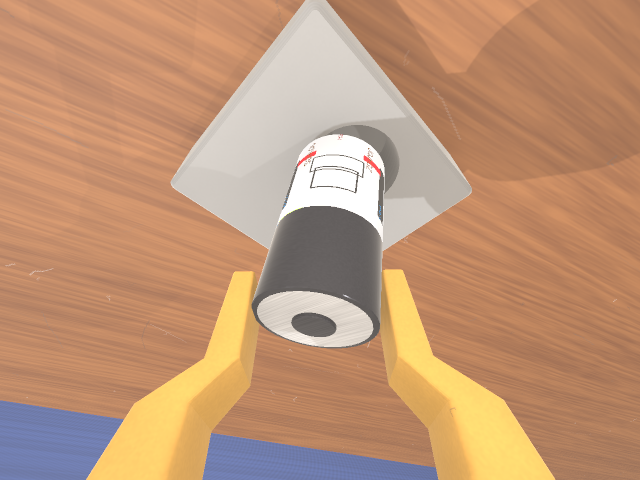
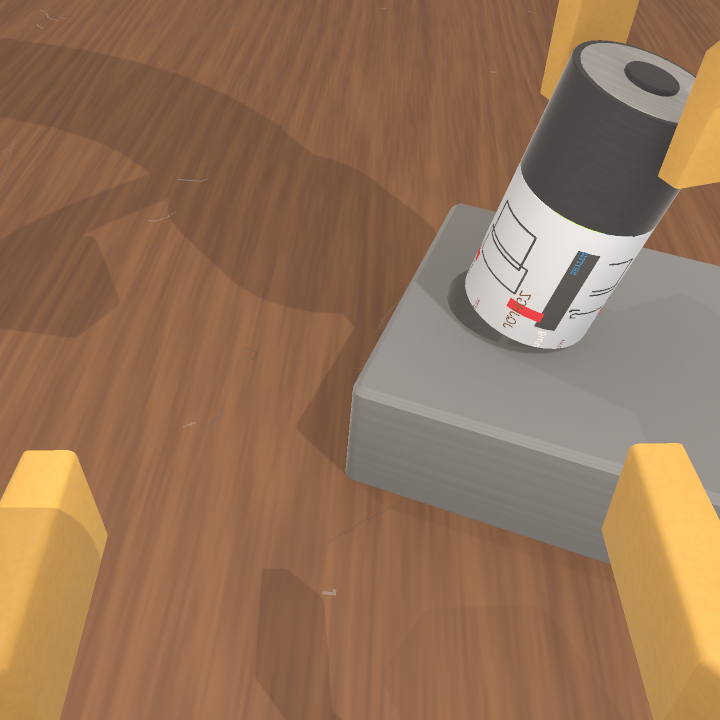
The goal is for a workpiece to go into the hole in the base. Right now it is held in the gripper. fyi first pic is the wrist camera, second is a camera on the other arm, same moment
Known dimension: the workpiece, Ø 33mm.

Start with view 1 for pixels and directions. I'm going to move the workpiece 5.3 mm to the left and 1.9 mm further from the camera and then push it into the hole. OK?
Not yet. That move goes the wrong way. Swing the workpiece's rear end 10° to the right and 6° nearer to the camera, pivoting on its leading end. Shift the workpiece 5.3 mm to the right and 1.9 mm further from the camera. Then slide it straight in.
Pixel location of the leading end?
(340, 173)
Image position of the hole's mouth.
(353, 169)
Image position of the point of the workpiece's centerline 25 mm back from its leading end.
(331, 221)
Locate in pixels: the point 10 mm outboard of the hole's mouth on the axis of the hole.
(355, 183)
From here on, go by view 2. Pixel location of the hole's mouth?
(514, 302)
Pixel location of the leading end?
(526, 301)
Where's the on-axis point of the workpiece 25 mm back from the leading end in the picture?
(570, 224)
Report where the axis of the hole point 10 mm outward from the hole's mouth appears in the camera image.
(522, 271)
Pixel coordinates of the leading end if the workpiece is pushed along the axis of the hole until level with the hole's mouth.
(522, 316)
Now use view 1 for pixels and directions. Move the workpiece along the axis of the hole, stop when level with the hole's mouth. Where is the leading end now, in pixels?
(339, 167)
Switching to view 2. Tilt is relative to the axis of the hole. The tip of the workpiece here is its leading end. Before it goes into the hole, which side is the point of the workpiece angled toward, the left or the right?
It's angled toward the left.
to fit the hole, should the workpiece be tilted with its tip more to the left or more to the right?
right
